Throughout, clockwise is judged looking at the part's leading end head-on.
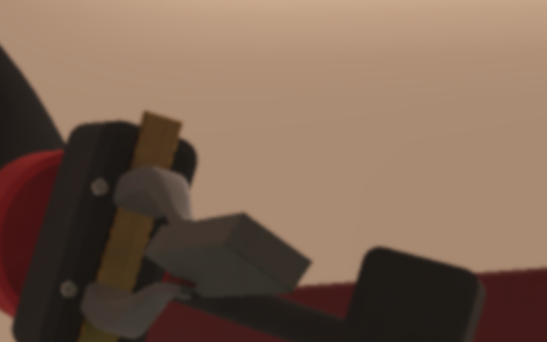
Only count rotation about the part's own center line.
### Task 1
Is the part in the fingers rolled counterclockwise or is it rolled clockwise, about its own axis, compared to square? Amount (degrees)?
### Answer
19° clockwise

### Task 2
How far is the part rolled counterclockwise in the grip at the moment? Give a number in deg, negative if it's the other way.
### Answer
-19

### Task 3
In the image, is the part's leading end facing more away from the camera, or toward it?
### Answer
toward
